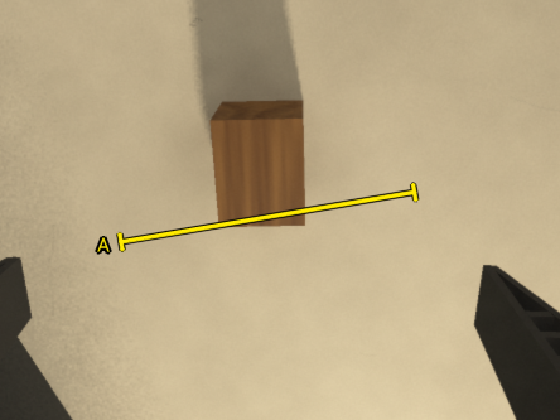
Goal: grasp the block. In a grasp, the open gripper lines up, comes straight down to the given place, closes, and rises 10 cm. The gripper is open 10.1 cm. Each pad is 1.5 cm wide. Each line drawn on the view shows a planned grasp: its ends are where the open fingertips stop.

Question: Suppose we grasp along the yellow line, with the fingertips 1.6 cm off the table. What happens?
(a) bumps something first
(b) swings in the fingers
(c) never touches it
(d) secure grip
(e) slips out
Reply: d
